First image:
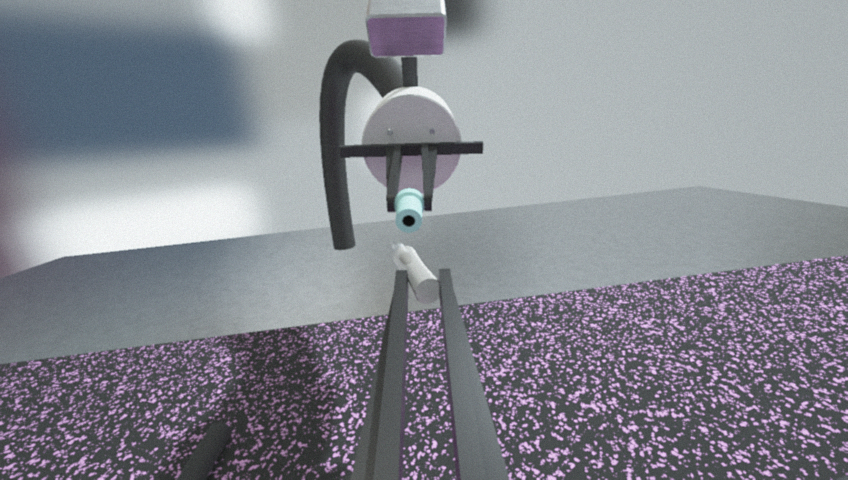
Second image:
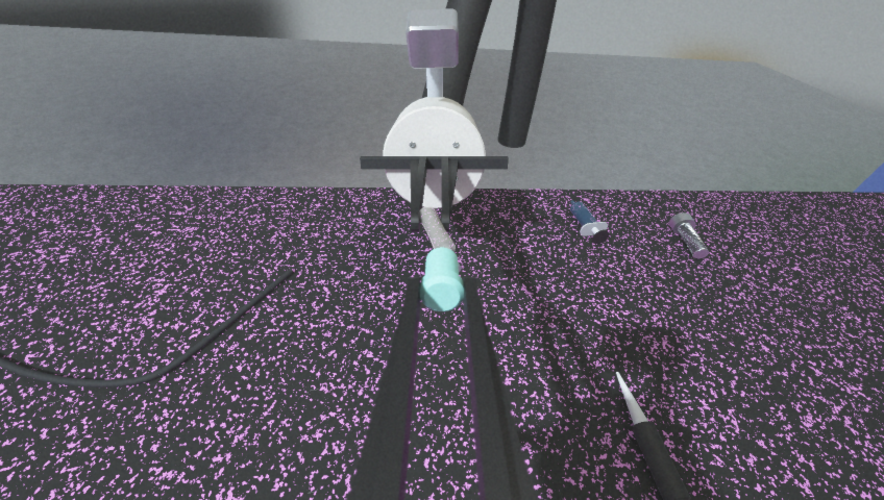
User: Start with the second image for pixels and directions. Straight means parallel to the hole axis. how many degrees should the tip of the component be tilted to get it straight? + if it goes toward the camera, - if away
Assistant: +9°
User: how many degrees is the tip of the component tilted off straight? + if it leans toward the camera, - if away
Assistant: -9°
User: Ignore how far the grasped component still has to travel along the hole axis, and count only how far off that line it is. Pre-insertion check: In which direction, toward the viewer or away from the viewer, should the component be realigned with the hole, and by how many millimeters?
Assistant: Toward the viewer, 9.3 mm
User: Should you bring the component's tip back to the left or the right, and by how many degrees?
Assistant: The left, 17°
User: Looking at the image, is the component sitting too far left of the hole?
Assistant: No
